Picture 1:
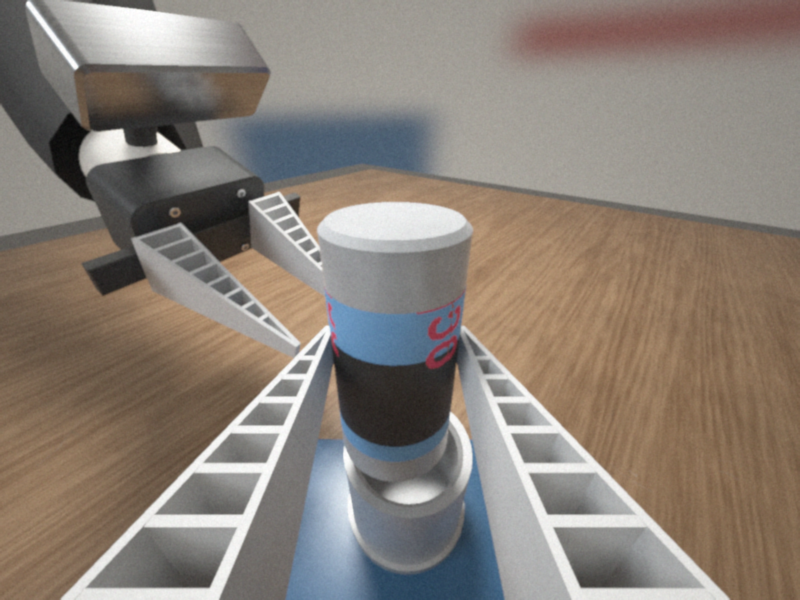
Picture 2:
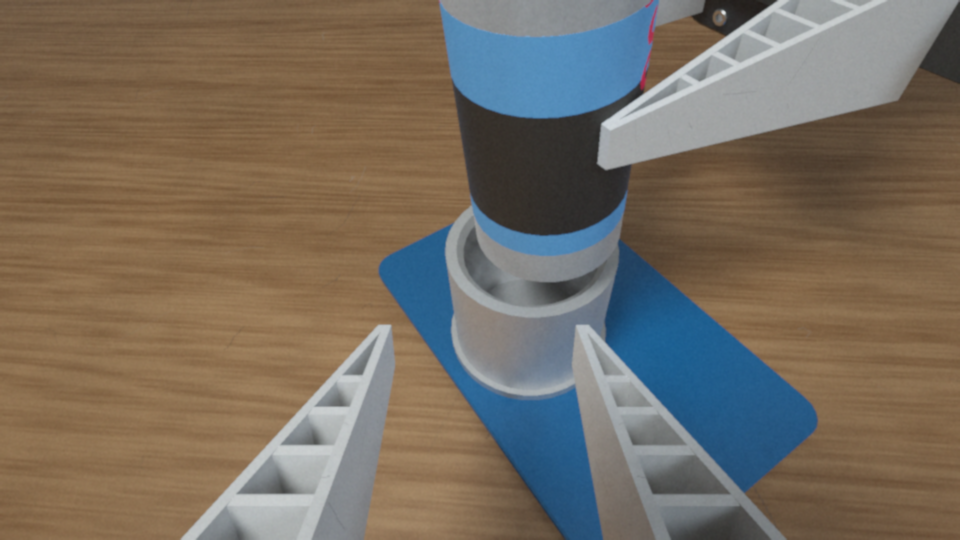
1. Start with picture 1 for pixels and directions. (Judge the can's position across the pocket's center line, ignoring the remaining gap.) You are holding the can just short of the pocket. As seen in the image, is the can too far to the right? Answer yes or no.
No
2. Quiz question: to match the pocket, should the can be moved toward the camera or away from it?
Away from it
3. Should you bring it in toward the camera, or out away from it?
Out away from it
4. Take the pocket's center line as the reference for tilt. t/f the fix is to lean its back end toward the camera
true
